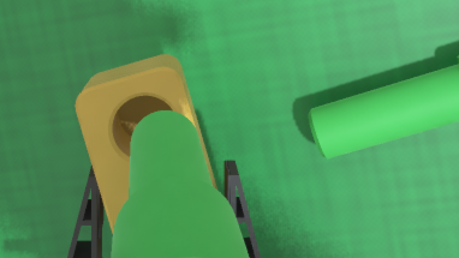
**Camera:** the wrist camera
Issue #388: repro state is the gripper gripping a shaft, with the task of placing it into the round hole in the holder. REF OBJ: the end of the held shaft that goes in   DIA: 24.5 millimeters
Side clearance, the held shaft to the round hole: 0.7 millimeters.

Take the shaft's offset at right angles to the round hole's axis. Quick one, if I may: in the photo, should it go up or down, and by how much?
Down, 0.9 mm
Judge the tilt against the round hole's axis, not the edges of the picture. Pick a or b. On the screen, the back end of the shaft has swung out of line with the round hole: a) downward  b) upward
a
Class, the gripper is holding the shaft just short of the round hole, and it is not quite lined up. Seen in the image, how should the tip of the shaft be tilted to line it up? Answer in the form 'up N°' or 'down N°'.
down 2.7°
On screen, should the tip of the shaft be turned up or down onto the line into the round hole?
down
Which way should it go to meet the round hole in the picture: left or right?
Left
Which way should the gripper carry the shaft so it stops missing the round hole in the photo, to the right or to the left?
It should carry it to the left.
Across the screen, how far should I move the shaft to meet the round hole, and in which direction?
8.2 mm to the left
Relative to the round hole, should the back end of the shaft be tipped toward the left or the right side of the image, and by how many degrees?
Toward the left side, 3.5 degrees
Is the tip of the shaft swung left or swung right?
It's swung left.
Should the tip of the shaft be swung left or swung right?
It should be swung right.
